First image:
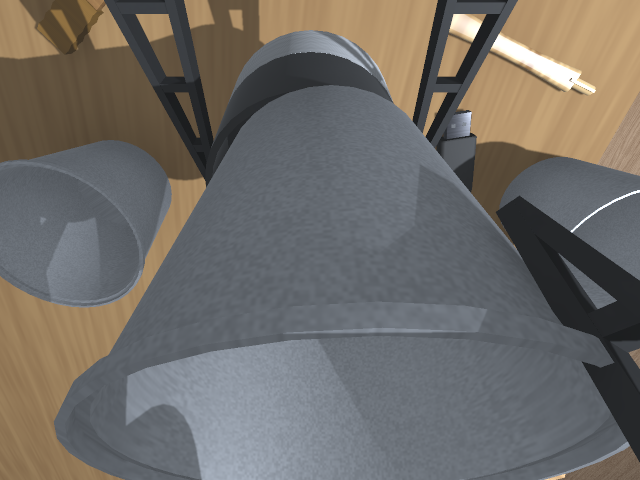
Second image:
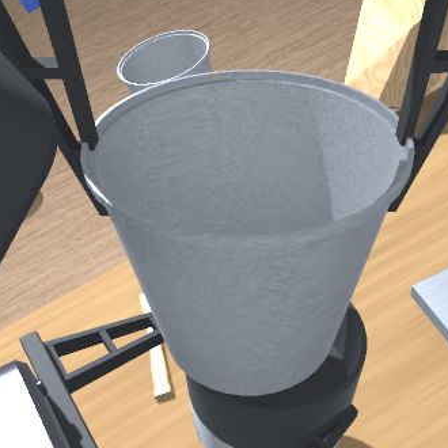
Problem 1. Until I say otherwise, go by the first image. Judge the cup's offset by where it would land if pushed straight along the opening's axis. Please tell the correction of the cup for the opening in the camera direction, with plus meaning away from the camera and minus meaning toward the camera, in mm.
+6.1 mm
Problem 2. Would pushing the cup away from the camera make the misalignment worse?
No
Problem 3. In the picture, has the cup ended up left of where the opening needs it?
No
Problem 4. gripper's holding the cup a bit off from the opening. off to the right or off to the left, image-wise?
to the right
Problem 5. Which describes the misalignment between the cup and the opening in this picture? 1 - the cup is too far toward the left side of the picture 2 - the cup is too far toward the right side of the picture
2
